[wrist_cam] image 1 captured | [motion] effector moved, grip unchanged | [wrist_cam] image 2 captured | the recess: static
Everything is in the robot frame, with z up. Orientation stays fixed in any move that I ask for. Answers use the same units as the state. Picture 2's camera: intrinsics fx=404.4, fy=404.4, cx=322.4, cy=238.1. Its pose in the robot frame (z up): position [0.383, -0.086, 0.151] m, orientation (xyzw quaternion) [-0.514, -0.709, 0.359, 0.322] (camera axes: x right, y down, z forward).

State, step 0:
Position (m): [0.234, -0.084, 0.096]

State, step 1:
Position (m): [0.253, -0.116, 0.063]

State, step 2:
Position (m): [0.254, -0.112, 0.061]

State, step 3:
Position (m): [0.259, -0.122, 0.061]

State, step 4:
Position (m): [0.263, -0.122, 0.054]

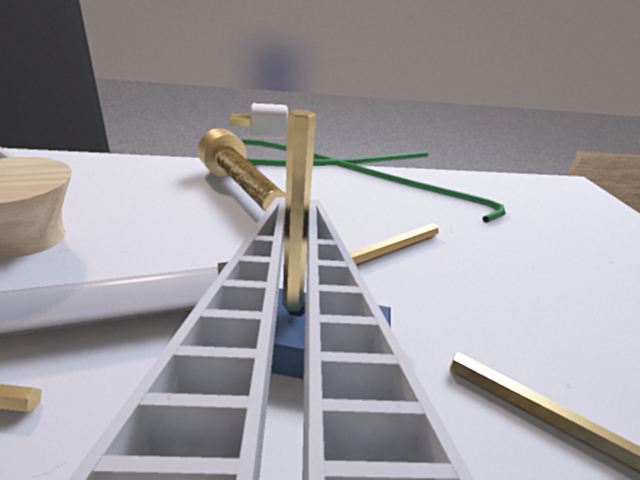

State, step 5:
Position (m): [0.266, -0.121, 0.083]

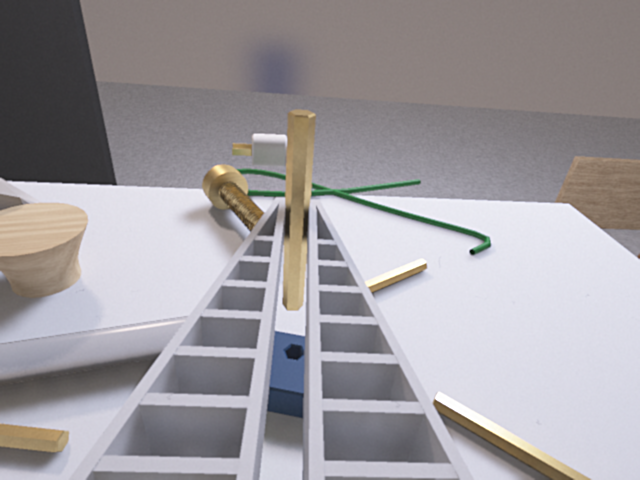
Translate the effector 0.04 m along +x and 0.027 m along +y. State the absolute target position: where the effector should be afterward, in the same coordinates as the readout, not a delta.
[0.306, -0.094, 0.083]
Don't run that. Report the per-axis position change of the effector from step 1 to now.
[0.013, -0.005, 0.020]
